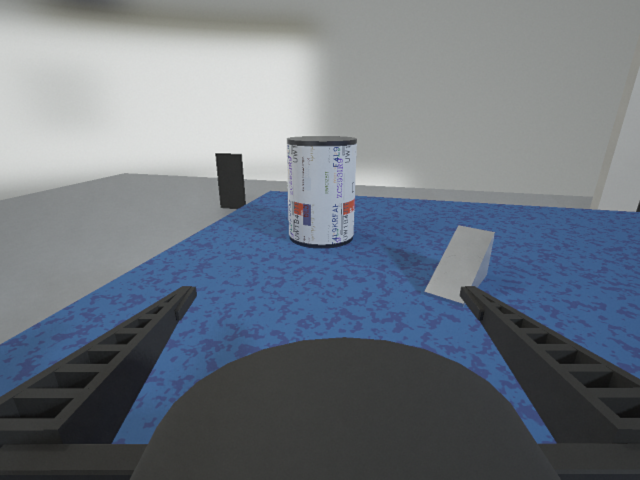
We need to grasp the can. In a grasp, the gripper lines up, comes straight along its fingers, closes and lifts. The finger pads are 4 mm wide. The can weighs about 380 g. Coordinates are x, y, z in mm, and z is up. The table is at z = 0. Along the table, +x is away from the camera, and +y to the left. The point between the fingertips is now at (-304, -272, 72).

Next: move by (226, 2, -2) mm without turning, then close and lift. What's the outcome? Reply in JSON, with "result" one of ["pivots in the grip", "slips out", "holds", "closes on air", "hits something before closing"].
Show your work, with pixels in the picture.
Open fingertips: (270, 182) and (371, 182)
Their height above the table: 70 mm
Way in: clear.
The fingers overlap it by 4 mm from their tips.
They meet a corner or a slope.
That's too steep for friction to hold.
Answer: {"result": "slips out"}

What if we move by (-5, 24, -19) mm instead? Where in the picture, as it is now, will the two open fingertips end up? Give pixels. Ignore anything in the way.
(139, 339) and (397, 339)

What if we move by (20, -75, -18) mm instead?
(380, 304) and (601, 304)
